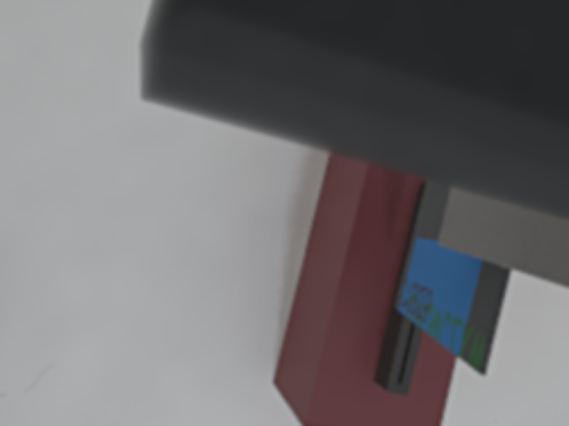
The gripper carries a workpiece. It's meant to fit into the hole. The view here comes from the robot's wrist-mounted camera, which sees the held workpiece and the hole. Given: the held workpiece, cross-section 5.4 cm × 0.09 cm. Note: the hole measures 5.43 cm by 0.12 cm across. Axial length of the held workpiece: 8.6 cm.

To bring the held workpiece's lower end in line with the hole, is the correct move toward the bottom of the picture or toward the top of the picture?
down
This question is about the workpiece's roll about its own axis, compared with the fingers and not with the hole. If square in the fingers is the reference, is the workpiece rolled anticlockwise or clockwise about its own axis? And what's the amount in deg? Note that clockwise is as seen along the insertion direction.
1° clockwise
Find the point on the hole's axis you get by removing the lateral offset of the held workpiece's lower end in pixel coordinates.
[424, 288]
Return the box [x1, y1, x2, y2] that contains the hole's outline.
[398, 197, 445, 380]
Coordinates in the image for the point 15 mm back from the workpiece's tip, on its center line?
[431, 211]
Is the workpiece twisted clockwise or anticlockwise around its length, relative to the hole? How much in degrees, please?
1° clockwise
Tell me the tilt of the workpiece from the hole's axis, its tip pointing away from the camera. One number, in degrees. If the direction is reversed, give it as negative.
11
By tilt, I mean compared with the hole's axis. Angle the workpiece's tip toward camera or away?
toward
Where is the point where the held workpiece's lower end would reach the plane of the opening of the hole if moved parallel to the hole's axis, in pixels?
[417, 212]
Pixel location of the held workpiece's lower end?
[420, 212]
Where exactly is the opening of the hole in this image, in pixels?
[421, 288]
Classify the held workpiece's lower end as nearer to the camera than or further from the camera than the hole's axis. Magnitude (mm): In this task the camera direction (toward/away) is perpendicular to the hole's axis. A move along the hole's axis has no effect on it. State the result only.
5.7 mm nearer
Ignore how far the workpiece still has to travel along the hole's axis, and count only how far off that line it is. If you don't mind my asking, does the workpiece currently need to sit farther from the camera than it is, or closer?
farther
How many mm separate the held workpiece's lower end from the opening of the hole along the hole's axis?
1.7 mm
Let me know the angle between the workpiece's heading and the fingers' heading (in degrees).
11
